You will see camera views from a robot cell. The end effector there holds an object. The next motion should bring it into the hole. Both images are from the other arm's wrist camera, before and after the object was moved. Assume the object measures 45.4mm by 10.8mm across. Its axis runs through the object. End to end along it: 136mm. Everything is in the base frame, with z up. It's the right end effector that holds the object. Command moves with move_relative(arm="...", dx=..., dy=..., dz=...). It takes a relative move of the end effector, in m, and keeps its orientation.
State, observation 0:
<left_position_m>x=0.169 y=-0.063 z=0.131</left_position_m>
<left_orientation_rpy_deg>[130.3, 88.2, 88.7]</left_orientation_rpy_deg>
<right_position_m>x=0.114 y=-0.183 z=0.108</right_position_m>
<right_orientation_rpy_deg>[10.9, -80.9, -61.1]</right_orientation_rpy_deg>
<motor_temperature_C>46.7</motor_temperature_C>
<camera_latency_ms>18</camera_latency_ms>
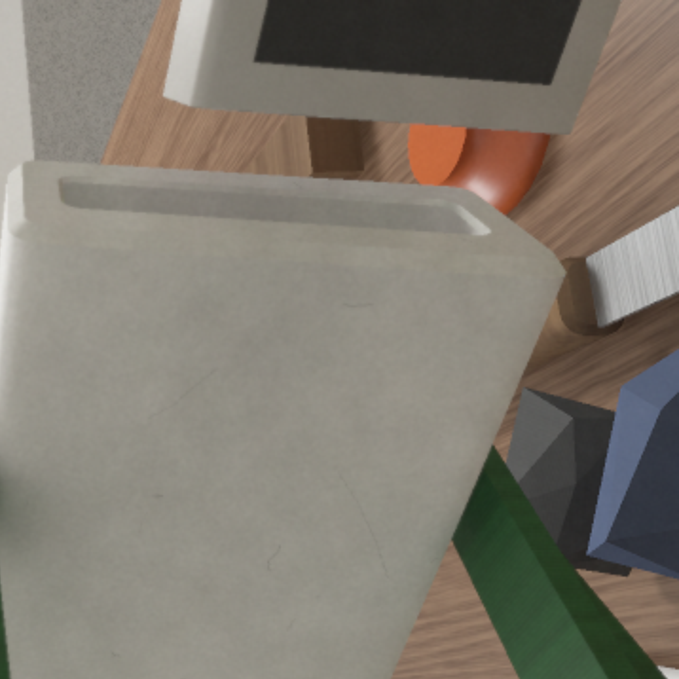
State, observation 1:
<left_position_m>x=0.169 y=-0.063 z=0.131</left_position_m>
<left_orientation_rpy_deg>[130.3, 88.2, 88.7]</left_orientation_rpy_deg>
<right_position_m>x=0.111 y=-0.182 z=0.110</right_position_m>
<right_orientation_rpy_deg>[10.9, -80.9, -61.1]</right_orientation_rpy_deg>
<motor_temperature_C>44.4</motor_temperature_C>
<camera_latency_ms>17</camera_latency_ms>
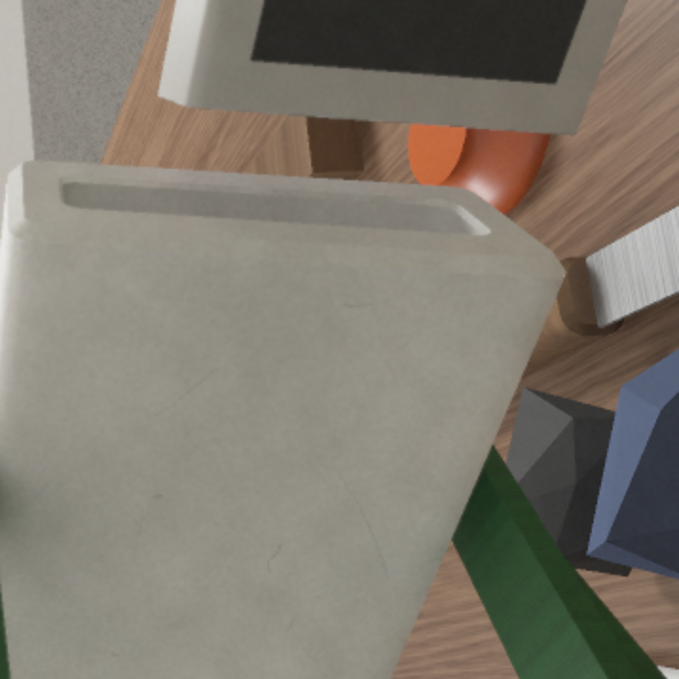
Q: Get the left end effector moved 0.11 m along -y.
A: move_relative(arm="left", dx=0.000, dy=-0.110, dz=0.000)
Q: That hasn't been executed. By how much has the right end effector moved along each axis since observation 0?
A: x=-0.003 y=0.001 z=0.002
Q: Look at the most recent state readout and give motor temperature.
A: 44.4 C
